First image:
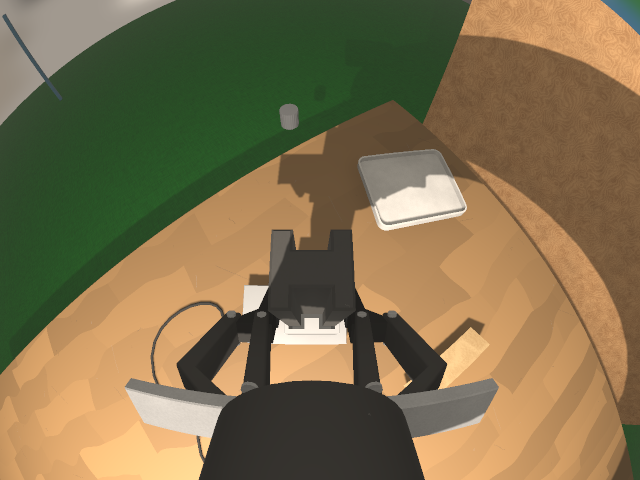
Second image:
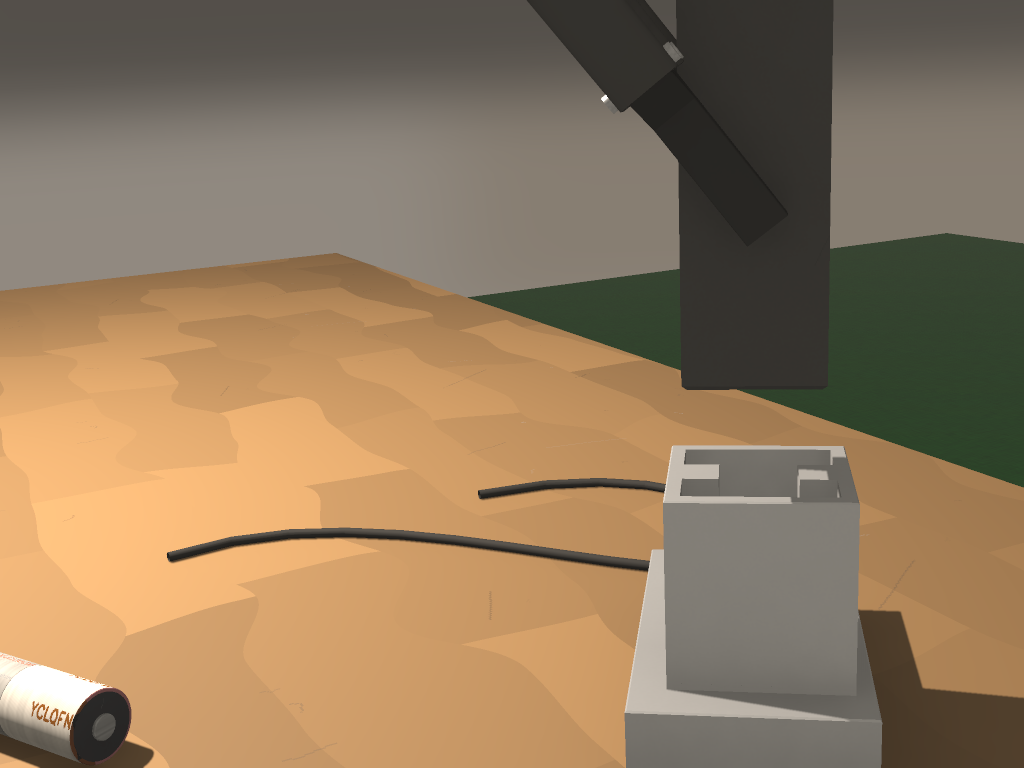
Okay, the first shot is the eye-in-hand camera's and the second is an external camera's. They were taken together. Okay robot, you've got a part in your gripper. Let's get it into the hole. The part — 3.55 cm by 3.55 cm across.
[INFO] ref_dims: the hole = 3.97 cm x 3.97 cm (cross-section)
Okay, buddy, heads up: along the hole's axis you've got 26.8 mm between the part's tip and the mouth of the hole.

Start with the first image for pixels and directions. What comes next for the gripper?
It's lined up and straight, so push it straight in.
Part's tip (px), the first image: (311, 303)
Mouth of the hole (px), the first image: (311, 306)
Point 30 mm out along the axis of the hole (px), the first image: (311, 301)
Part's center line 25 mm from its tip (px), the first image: (311, 298)
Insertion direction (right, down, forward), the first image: [0.00, 0.35, 0.94]
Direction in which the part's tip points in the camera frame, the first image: [0.00, 0.35, 0.94]
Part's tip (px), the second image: (753, 373)
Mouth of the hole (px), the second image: (758, 471)
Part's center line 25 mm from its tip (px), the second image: (753, 278)
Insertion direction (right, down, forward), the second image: [0.05, 0.97, 0.25]
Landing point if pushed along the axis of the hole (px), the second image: (753, 471)
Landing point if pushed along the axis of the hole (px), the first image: (311, 307)
